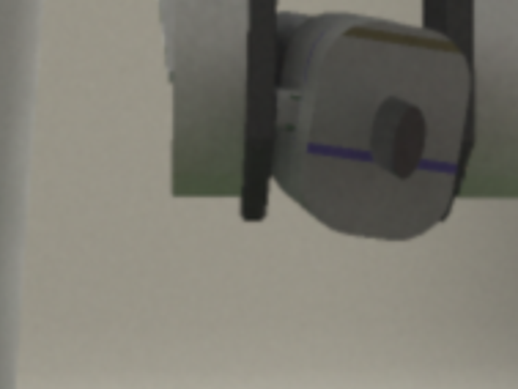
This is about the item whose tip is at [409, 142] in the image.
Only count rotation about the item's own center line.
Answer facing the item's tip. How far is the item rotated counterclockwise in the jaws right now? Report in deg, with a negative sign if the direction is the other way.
-8.1
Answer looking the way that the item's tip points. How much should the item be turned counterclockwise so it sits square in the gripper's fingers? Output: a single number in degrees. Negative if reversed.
-8.1
